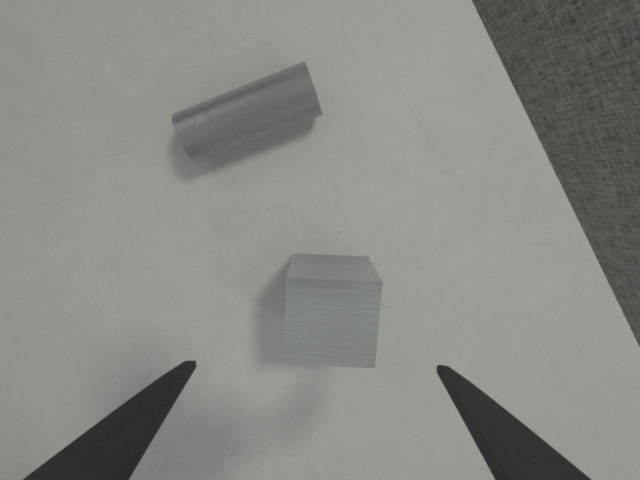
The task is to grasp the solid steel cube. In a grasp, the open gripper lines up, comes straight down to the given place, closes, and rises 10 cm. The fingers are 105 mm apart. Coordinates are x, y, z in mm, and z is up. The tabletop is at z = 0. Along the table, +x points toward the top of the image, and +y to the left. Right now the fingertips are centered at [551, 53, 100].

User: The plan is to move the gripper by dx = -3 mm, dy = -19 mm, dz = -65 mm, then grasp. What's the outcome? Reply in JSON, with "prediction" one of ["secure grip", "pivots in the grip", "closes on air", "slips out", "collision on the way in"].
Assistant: {"prediction": "secure grip"}
